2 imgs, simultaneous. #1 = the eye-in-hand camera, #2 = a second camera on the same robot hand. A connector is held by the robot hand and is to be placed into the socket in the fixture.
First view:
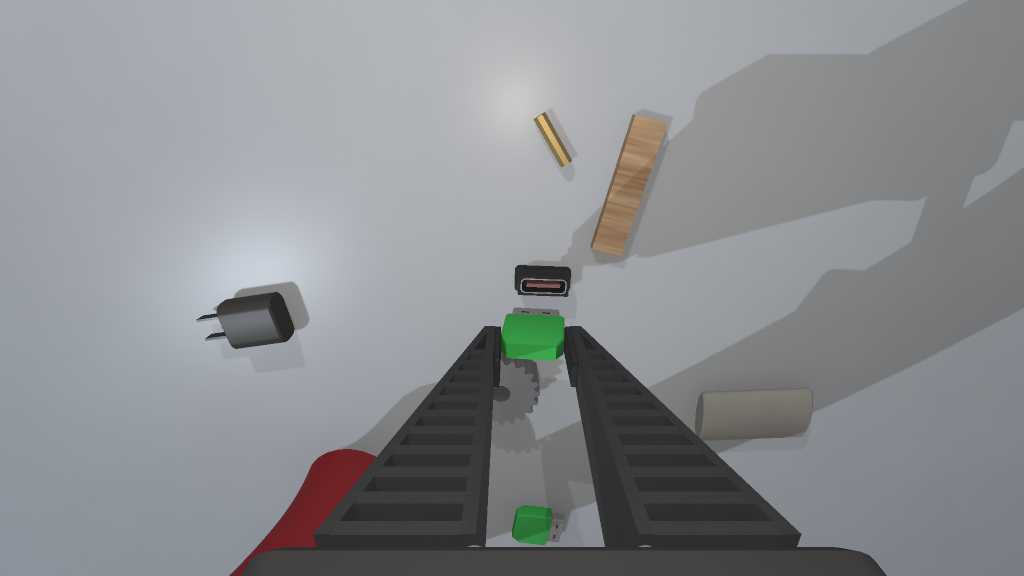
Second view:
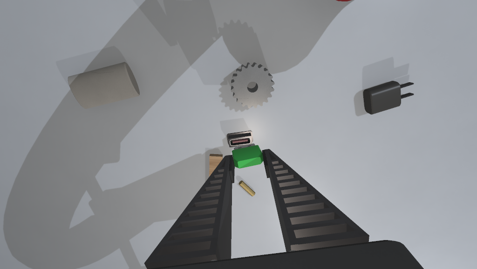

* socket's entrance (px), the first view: (543, 286)
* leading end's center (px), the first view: (536, 314)
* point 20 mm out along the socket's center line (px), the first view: (545, 300)
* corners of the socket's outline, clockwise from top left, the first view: (522, 279), (565, 281), (564, 293), (521, 291)
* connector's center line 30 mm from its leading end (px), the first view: (531, 345)
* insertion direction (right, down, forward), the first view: [0.01, -0.38, 0.92]
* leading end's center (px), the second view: (244, 148)
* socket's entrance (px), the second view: (240, 141)
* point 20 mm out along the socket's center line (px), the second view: (240, 149)
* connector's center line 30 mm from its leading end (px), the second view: (248, 160)
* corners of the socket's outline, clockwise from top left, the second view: (229, 140), (249, 137), (250, 143), (230, 145)
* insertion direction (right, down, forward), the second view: [-0.01, -0.39, 0.92]
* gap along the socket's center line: 27.2 mm
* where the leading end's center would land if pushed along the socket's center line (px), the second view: (243, 137)
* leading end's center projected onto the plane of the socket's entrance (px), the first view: (534, 293)
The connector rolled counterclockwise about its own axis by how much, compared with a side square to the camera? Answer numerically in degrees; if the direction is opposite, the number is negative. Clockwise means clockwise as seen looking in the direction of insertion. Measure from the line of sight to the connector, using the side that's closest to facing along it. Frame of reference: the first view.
5.6
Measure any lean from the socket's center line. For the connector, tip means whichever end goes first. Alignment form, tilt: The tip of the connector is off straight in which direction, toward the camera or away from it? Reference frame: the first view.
The tip is off straight by 2.0° toward the camera.
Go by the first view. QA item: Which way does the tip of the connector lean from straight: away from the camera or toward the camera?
The tip leans 2.0° toward the camera.
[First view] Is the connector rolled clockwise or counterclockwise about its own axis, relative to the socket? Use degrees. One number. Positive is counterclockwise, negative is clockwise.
2.0
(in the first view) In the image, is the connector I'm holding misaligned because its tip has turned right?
Yes
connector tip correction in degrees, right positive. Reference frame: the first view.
-6.2
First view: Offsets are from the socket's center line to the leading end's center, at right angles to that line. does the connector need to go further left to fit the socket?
no
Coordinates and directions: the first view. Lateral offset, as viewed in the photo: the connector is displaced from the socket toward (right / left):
Left
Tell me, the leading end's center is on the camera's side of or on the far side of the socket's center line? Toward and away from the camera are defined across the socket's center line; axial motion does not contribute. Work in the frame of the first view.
far side
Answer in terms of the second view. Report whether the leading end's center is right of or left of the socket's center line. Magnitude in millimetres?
right, 4.7 mm
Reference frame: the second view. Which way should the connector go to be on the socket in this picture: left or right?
left
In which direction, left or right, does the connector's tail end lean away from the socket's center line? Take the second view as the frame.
right
